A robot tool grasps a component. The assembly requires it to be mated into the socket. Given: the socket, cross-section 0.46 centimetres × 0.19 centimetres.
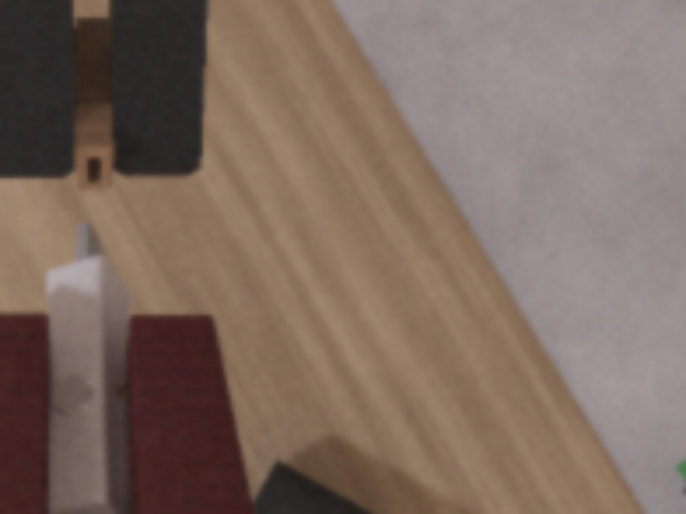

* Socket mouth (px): [94, 171]
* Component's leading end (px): [89, 233]
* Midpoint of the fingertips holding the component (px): [87, 353]
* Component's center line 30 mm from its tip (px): [88, 432]
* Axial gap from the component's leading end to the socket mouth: 18.0 mm
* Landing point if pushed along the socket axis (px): [87, 138]
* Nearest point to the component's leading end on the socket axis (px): [96, 265]
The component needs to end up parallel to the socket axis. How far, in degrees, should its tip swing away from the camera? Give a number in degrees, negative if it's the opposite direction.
0.3
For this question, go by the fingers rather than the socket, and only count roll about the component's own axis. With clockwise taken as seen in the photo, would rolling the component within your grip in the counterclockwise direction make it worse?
Yes
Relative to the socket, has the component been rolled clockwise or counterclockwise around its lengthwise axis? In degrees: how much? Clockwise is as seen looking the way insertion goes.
Can't tell exactly from this view: somewhere between 13.0 degrees counterclockwise and 48.0 degrees counterclockwise. A closer look or another angle would help.
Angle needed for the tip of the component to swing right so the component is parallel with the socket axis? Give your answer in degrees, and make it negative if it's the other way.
-1.1
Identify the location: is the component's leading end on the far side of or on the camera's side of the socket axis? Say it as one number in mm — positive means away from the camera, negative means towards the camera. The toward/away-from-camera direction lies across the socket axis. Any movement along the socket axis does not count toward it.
-6.0
